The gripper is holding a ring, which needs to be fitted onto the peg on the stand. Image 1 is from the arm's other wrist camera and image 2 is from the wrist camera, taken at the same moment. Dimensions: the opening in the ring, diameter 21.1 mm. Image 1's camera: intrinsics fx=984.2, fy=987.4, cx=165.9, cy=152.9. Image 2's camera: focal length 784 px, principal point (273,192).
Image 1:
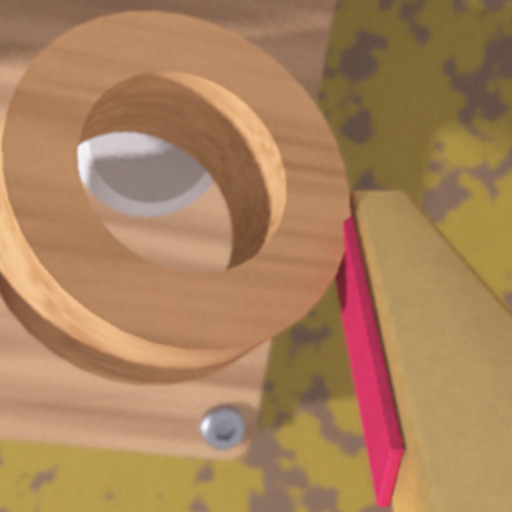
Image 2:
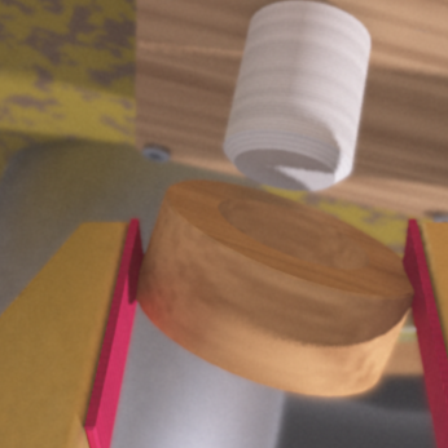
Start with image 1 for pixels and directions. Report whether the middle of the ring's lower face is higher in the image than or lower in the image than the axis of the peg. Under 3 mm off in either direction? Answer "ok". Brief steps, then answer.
Leading end at (140,221), peg at (152,139)
Gap along the axis ≈ 11.3 mm
Pushed straight on, it lands at (126,202)
Its miss has a component of 62.3 px down in the image
Scale that way ≈ 8.48 px/mm
Offset = 62.3 / 8.48 = 7.3 mm
Answer: lower

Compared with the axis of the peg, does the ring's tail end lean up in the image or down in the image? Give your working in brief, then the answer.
Leading end at (140,221)
10 mm back along its center line: (173,182)
If it were straight, that would be at (156,241)
The difference has a component of 54.7 px up in the image
At about 10.19 px/mm, that's 54.7 / 10.19 = 5.4 mm
Its tail end leans asin(5.4 / 10) = 33° that way, so its leading end points down in the image
Answer: up

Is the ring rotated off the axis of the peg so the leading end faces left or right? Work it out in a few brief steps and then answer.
Leading end at (140,221)
10 mm back along its center line: (173,182)
If it were straight, that would be at (156,241)
The difference has a component of 20.2 px right
At about 10.17 px/mm, that's 20.2 / 10.17 = 2.0 mm
Its tail end leans asin(2.0 / 10) = 12° that way, so its leading end points left
Answer: left

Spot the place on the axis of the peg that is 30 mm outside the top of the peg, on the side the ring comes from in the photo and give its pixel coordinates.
(208,178)

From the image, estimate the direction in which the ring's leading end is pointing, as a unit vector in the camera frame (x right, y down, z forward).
[-0.34, 0.43, 0.83]

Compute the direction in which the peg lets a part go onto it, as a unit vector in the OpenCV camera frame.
[-0.18, -0.12, 0.98]

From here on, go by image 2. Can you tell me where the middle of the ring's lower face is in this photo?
(294,232)

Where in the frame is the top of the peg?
(284,171)

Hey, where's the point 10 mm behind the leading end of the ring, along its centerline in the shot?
(268,298)

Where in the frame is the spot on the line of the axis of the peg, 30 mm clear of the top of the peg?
(245,377)

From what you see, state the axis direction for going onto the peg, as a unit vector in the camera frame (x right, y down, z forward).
[0.18, -0.92, 0.35]

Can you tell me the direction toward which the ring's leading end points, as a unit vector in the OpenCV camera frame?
[0.34, -0.91, -0.23]

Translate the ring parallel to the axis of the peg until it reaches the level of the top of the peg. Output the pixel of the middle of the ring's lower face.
(308,154)
